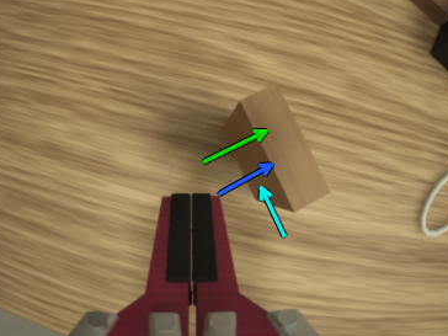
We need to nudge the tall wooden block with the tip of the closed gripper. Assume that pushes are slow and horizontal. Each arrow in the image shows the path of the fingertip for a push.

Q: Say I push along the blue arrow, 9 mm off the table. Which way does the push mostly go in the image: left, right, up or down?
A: right

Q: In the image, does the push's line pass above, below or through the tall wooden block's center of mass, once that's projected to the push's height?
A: Below it

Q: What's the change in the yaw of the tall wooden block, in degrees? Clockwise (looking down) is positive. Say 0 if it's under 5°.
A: -50
